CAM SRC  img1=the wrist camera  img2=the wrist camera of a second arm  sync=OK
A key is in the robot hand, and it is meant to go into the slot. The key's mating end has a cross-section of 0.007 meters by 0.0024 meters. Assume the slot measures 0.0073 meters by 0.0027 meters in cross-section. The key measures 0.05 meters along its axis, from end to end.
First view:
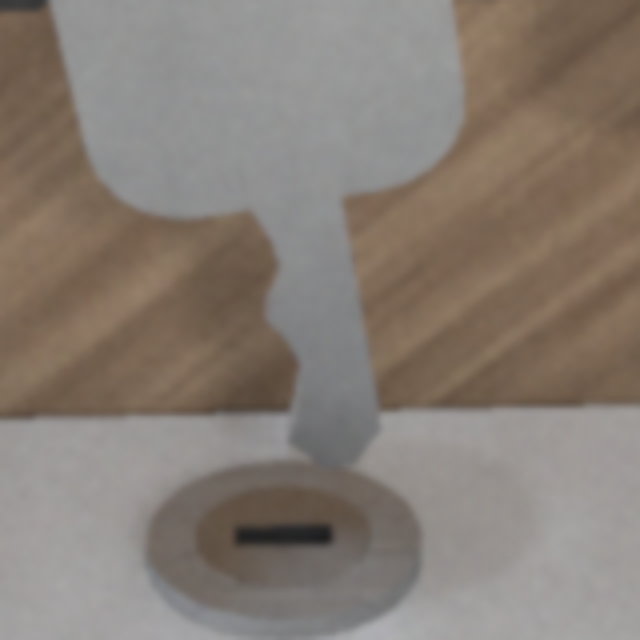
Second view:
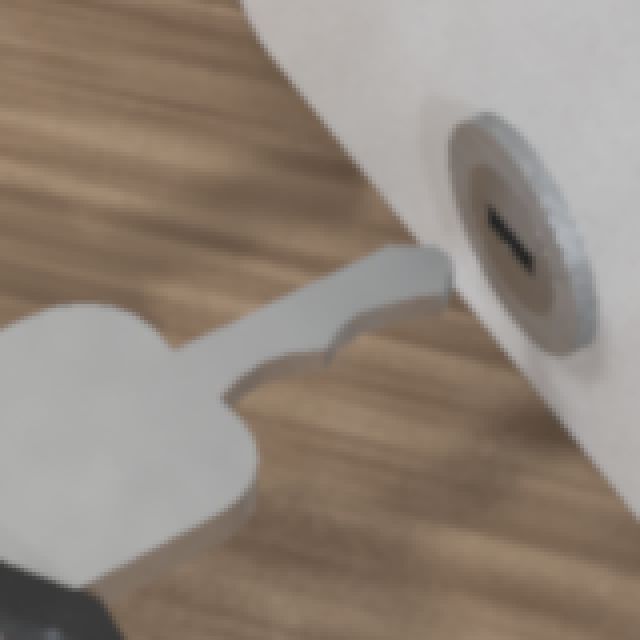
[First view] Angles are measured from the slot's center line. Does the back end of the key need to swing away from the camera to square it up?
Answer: Yes
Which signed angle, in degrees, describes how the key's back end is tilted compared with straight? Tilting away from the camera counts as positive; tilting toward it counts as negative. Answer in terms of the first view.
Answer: -6.7°
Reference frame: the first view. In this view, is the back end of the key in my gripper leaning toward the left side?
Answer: Yes
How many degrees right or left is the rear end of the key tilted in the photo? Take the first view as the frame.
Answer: 7.9° left.
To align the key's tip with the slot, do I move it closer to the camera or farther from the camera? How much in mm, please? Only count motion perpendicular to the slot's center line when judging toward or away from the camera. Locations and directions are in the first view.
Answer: 4.7 mm closer
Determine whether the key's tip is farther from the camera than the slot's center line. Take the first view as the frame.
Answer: yes
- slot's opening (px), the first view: (283,535)
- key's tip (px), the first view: (339,456)
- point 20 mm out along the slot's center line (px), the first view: (277,298)
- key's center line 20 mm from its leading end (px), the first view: (297,237)
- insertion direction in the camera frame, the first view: [0.04, 0.89, 0.46]
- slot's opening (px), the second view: (510,240)
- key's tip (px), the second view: (446,265)
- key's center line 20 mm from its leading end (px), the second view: (240,367)
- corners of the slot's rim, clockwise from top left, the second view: (487,200), (533,256), (535,280), (488,223)
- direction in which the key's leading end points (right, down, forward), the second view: [0.78, -0.37, 0.50]
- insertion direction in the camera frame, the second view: [0.86, -0.38, 0.33]
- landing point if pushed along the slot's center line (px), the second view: (486,246)
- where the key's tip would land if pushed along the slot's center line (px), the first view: (339,499)
